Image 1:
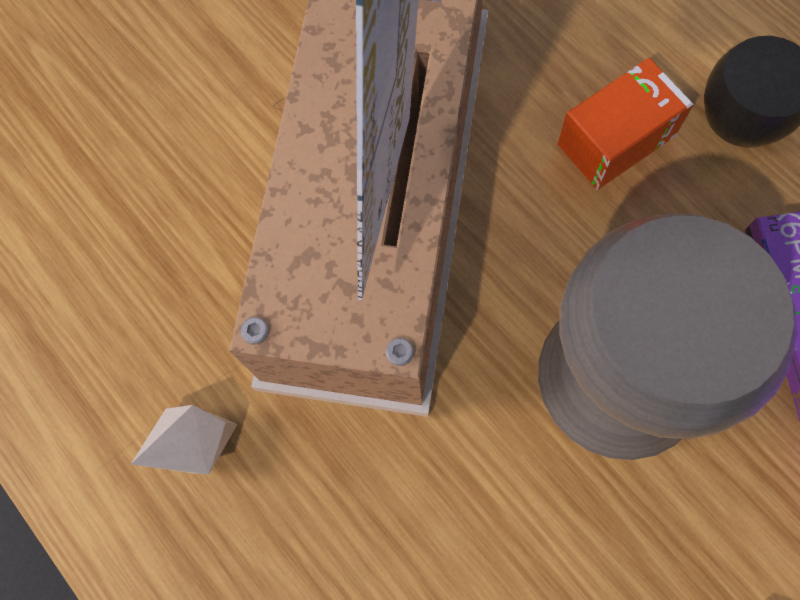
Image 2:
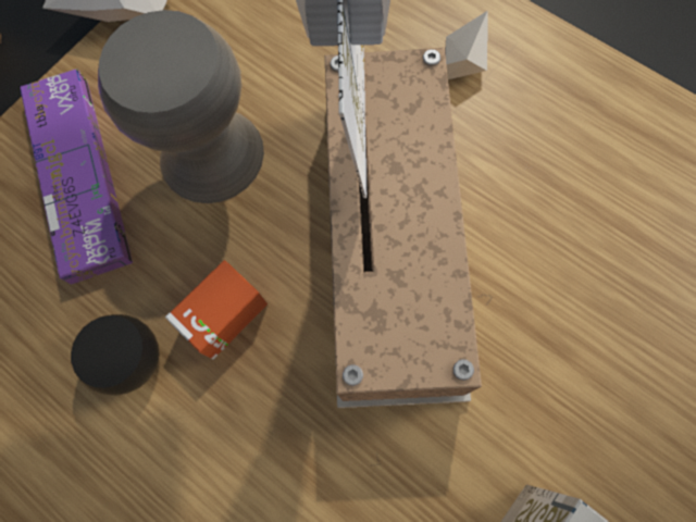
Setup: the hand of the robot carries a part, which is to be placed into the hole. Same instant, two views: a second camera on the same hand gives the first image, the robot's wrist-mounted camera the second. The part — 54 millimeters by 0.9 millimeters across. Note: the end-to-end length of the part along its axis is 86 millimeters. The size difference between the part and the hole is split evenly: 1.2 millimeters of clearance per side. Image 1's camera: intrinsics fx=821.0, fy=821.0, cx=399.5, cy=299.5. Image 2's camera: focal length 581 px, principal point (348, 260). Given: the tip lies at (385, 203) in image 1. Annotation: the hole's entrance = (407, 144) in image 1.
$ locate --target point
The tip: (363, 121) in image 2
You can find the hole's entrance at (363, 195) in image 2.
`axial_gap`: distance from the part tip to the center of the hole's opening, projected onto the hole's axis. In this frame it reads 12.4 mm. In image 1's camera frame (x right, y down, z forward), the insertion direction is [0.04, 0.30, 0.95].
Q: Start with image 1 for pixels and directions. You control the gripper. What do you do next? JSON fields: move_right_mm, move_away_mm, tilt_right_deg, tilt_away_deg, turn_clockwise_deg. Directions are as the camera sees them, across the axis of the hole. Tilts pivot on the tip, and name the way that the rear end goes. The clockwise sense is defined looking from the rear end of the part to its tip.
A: {"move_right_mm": 7.0, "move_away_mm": 21.6, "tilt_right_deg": -6, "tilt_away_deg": -11, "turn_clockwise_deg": -3}
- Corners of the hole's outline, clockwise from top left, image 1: (417, 50), (429, 51), (396, 245), (383, 243)
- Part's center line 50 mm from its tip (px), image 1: (392, 44)
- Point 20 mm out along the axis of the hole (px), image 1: (404, 103)
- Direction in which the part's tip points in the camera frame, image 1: [-0.04, 0.48, 0.87]
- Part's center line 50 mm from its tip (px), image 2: (352, 59)
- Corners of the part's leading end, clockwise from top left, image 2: (361, 50), (363, 50), (366, 193), (363, 193)
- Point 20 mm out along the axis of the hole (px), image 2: (362, 170)
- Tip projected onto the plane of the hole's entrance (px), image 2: (364, 139)
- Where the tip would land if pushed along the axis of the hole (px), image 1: (388, 223)

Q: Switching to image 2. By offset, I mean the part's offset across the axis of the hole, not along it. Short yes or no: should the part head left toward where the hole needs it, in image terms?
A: Yes

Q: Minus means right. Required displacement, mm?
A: 0.9 mm
